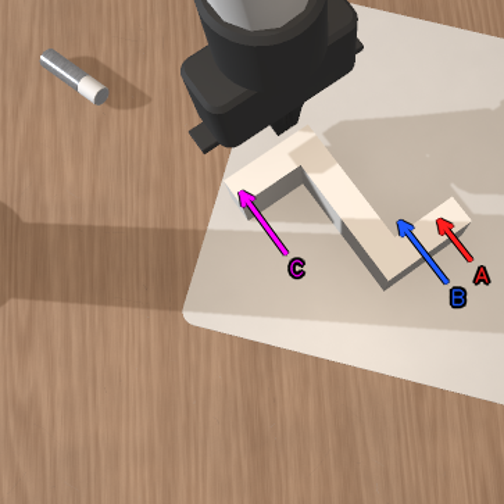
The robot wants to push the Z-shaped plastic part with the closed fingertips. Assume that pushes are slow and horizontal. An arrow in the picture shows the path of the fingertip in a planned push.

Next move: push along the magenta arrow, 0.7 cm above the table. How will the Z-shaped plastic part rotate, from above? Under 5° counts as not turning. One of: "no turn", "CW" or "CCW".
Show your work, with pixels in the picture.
The push goes from (285, 253) to (241, 193).
In the picture, it goes mostly up.
The center of mass is at (346, 209).
The push's line passes left of the center of mass.
Pushing up, left of the center of mass, turns it clockwise.
Answer: CW
